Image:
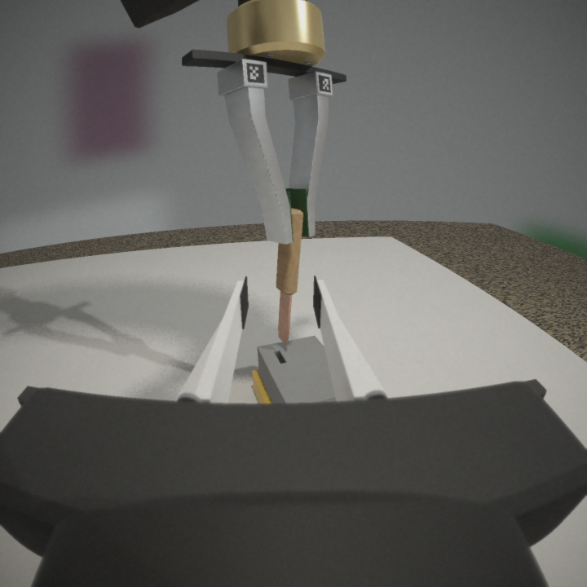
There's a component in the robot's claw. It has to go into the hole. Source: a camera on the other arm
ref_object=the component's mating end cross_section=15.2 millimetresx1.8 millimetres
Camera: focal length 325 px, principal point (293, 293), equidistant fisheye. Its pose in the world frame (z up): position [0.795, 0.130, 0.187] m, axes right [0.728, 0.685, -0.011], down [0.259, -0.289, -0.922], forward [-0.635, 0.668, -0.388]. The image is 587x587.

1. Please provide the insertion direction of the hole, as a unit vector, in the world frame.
[0.00, 0.00, -1.00]

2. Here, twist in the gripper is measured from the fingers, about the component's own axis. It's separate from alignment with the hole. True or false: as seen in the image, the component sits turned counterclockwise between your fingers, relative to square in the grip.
False

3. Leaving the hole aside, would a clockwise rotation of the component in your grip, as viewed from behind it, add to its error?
Yes

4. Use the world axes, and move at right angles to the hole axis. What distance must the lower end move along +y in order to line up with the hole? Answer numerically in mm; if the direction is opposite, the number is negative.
-9.7

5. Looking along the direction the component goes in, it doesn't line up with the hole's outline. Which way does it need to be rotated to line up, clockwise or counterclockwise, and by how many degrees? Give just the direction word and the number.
clockwise 9

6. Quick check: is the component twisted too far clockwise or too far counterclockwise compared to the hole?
counterclockwise

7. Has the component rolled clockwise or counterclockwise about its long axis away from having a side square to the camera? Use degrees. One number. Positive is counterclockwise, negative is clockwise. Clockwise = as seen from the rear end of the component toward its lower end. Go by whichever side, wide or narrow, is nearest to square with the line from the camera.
29

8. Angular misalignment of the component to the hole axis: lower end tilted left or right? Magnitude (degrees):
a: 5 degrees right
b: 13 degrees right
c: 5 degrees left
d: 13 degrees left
c

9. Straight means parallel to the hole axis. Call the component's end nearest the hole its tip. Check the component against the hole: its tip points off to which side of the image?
Left

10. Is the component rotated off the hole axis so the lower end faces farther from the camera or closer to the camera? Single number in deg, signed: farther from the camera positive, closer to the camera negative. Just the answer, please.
-1

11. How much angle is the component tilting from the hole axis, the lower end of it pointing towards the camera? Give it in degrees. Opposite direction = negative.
1

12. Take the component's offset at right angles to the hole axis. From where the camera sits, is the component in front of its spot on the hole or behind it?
behind

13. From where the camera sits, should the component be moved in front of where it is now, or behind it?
in front

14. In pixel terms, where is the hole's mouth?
(279, 356)

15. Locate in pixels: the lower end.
(282, 341)

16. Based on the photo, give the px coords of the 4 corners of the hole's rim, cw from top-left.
(273, 351), (279, 350), (286, 362), (280, 363)

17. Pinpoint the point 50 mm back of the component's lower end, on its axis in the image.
(286, 281)

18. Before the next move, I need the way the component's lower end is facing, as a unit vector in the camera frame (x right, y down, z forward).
[-0.07, 0.93, 0.37]

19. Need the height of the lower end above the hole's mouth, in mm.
7.0 mm

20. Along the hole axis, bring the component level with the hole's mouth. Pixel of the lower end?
(283, 348)
